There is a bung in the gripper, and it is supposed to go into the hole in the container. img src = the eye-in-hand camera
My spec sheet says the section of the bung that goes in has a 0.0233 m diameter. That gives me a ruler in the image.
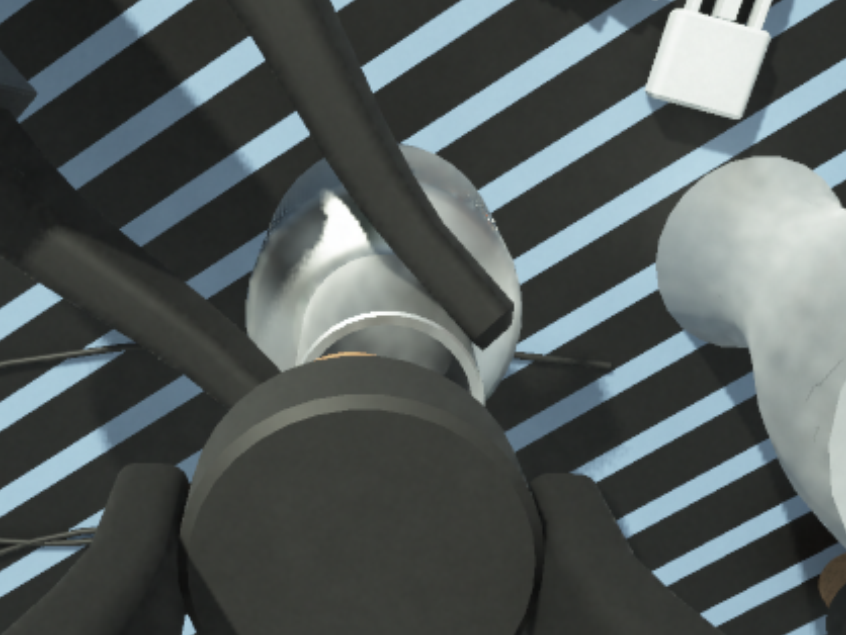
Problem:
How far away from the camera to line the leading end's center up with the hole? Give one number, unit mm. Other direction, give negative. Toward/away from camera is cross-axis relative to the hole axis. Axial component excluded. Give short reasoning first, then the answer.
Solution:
Leading end at [350, 433], hole at [386, 408]
Gap along the axis ≈ 27.9 mm
Pushed straight in, it lands at [354, 359]
Its miss has a component of 48.9 px closer to the camera
Scale that way ≈ 6.97 px/mm
Offset = 48.9 / 6.97 = 7.0 mm
Final answer: 7.0
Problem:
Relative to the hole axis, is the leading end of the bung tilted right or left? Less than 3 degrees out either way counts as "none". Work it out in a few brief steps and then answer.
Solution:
Leading end at [350, 433]
30 mm back along its center line: [359, 550]
If it were straight, that would be at [346, 550]
The difference has a component of 13.5 px right
At about 10.92 px/mm, that's 13.5 / 10.92 = 1.2 mm
Its back end leans asin(1.2 / 30) = 2° that way, so its leading end points left
Final answer: none
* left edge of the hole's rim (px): [301, 408]
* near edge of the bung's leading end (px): [350, 352]
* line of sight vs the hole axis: 20 degrees
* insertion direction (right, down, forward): [0.03, -0.44, 0.90]
